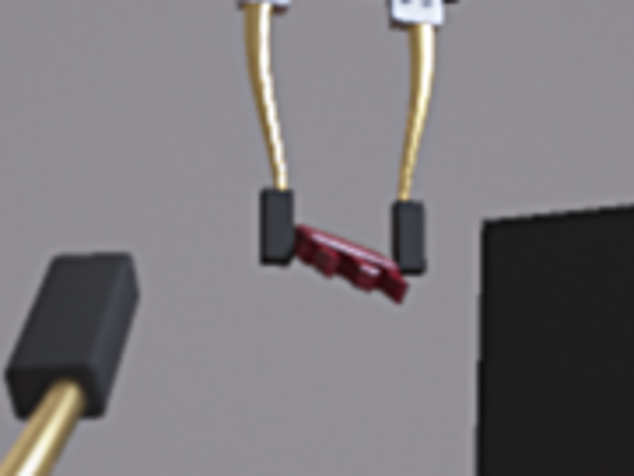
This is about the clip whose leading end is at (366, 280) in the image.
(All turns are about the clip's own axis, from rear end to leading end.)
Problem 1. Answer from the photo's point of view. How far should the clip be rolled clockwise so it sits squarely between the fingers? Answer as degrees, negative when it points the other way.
-16

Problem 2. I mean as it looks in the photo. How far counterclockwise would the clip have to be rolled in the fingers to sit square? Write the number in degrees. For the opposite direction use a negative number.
16

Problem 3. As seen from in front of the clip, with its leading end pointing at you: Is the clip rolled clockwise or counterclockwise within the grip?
clockwise
